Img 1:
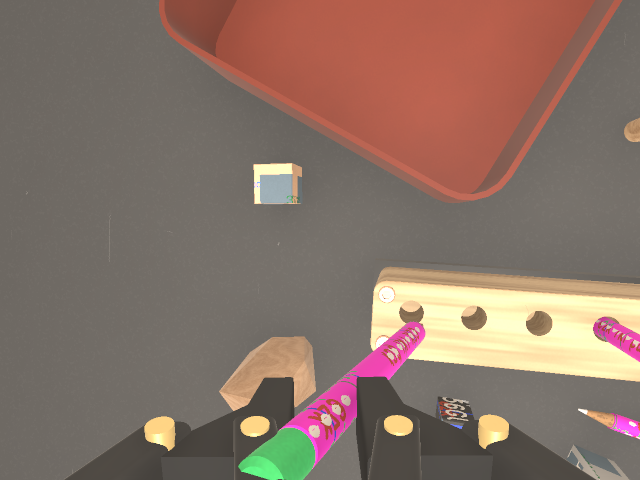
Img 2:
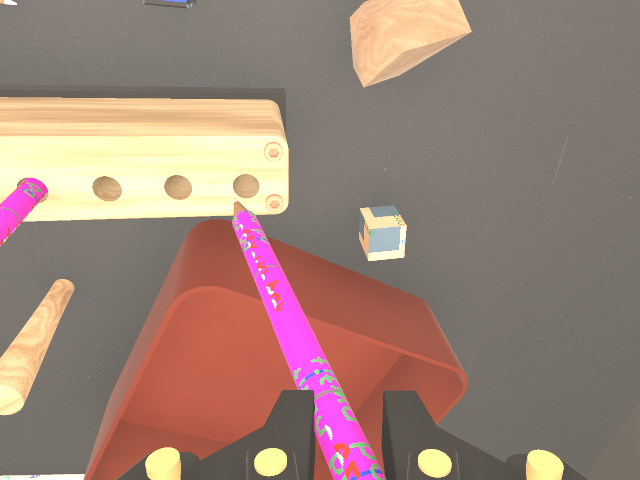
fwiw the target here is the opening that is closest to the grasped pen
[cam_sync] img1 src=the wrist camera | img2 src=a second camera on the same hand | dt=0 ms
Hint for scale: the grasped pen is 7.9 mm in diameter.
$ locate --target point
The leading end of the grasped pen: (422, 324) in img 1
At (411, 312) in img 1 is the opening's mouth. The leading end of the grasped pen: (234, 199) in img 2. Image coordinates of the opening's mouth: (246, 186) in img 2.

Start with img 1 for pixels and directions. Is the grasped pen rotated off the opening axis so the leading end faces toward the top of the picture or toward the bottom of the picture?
Down
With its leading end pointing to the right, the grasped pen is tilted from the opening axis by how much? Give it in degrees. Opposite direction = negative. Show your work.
Leading end at (422, 324)
50 mm back along its center line: (391, 355)
If it were straight, that would be at (428, 364)
The difference has a component of 37.7 px to the left
At about 3.61 px/mm, that's 37.7 / 3.61 = 10.4 mm
Its rear end leans asin(10.4 / 50) = 12° that way, so its leading end points to the right
Final answer: 12
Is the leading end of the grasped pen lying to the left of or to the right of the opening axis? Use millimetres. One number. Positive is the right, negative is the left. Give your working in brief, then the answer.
Leading end at (422, 324), opening at (411, 312)
Gap along the axis ≈ 14.0 mm
Pushed straight in, it lands at (420, 316)
Its miss has a component of 9.4 px to the right
Scale that way ≈ 2.51 px/mm
Offset = 9.4 / 2.51 = 3.7 mm
Final answer: 3.7
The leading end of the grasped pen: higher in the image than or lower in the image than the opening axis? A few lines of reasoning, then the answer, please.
Leading end at (422, 324), opening at (411, 312)
Gap along the axis ≈ 14.0 mm
Pushed straight in, it lands at (420, 316)
Its miss has a component of 3.9 px toward the bottom of the picture
Scale that way ≈ 2.44 px/mm
Offset = 3.9 / 2.44 = 1.6 mm
Final answer: Lower
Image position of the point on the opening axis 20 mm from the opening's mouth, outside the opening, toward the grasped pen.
(412, 323)
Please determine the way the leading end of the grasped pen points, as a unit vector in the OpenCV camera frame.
[0.37, -0.02, 0.93]
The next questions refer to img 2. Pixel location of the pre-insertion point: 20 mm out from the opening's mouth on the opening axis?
(246, 210)
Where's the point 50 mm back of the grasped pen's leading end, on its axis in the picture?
(271, 282)
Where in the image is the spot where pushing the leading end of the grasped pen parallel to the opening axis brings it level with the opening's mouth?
(235, 183)
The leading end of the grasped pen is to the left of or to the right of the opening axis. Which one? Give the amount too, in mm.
Left, 3.9 mm
